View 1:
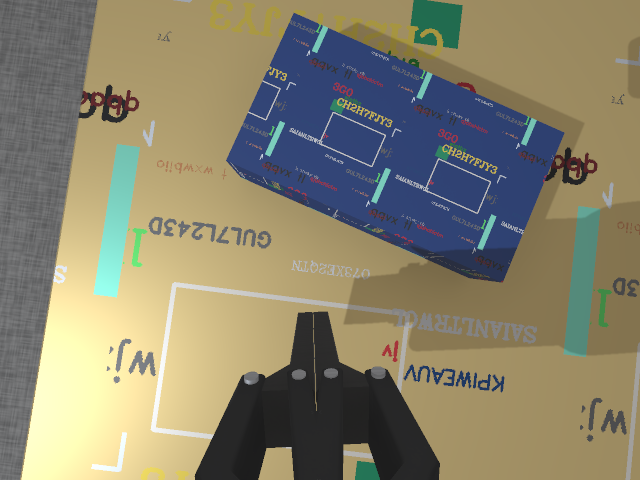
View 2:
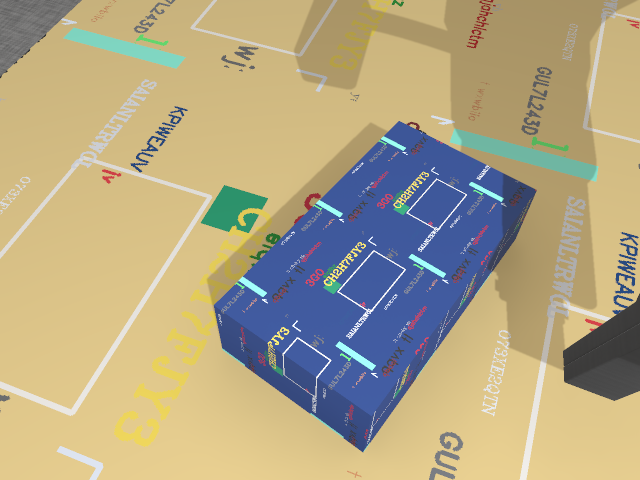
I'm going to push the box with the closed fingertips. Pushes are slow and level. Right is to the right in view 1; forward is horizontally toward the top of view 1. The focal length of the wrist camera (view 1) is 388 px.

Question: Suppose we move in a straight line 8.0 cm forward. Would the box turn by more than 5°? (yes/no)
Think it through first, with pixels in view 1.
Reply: The push goes from (313, 334) to (312, 156).
In view 1, it goes mostly up.
The center of mass is at (389, 156). Projected to the push's height, it's at (393, 151).
The push's line passes left of the center of mass.
Pushing up, left of the center of mass, turns it clockwise.
Answer: yes

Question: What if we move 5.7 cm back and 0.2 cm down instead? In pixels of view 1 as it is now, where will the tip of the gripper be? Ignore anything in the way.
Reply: (313, 462)
